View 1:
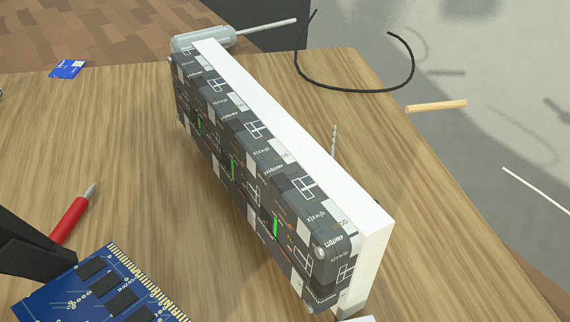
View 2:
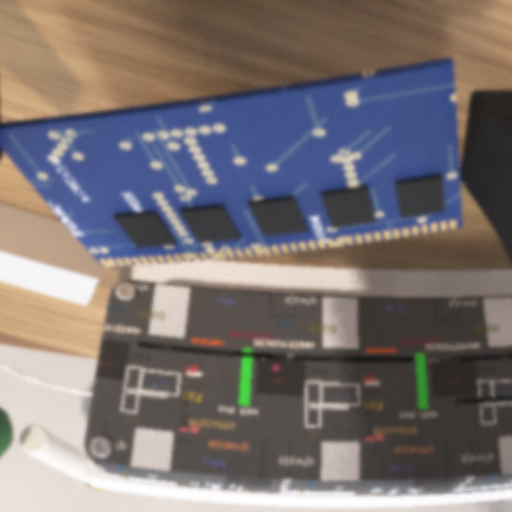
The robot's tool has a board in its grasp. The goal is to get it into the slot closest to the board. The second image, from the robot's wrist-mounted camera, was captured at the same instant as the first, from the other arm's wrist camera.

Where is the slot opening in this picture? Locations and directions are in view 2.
(276, 356)
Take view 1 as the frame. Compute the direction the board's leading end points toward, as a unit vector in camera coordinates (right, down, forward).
[0.67, -0.47, 0.57]
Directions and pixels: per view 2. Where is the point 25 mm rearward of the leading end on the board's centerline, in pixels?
(245, 192)
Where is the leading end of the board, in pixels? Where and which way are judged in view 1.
(156, 286)
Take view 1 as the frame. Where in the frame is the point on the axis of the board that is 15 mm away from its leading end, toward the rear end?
(130, 306)
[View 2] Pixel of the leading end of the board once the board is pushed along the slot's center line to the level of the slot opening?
(259, 351)
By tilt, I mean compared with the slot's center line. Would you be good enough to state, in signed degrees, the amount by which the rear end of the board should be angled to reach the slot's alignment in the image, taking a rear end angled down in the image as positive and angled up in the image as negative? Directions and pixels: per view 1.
-14°
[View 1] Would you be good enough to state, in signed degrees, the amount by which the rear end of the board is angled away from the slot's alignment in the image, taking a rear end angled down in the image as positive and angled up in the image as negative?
+14°
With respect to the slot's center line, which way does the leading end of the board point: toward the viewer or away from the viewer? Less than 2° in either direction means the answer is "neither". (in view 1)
away
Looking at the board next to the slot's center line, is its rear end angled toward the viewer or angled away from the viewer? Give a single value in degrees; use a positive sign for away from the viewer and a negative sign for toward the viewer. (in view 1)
-10
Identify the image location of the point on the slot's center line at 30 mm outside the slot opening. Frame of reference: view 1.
(218, 247)
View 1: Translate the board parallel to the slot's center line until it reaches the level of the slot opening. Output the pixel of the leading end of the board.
(271, 233)
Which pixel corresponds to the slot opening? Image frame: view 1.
(266, 225)
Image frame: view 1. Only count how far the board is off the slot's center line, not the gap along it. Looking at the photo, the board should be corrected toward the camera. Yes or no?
No
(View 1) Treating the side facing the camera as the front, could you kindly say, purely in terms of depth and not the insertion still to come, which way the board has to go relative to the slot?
Toward the back
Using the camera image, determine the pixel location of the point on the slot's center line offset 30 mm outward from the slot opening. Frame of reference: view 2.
(284, 319)
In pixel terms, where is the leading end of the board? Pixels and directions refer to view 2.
(274, 251)
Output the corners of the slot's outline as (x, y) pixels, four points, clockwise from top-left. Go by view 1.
(235, 181), (305, 278), (305, 280), (235, 183)
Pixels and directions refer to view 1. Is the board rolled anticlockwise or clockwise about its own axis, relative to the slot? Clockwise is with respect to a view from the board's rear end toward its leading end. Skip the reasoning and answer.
anticlockwise
